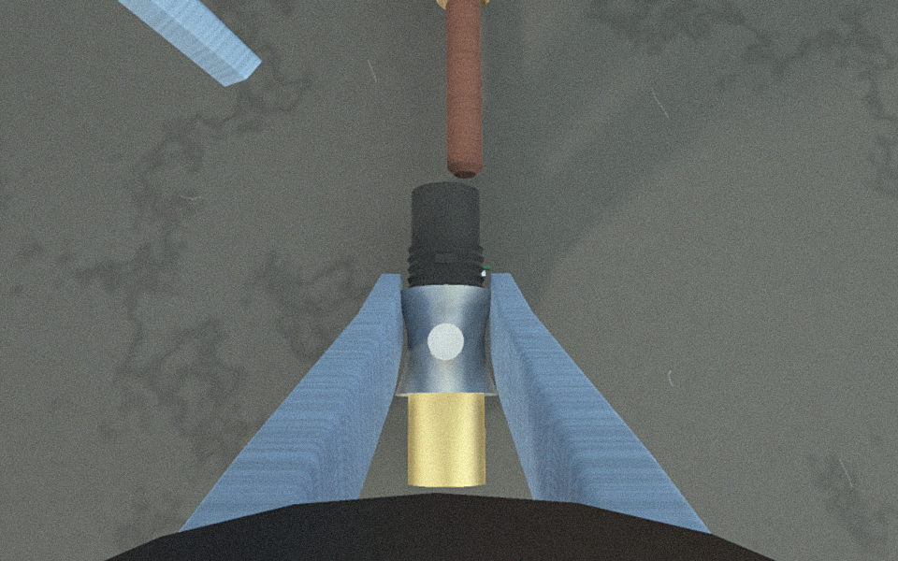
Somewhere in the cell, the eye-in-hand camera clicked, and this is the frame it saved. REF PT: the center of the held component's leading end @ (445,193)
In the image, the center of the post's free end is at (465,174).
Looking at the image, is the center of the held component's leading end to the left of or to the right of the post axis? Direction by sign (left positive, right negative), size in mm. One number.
4.8

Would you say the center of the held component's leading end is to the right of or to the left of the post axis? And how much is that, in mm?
Left, 4.8 mm

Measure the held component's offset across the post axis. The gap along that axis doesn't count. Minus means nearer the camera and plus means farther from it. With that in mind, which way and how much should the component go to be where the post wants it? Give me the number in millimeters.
+2.0 mm

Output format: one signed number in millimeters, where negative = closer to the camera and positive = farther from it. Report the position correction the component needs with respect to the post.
2.0
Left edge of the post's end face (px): (454,174)
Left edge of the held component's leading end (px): (411,193)
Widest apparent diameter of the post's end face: 22 px
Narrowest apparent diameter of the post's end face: 8 px
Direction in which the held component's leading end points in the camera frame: [0.00, -0.98, 0.21]
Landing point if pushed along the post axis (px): (445,172)
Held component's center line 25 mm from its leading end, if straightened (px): (446,294)
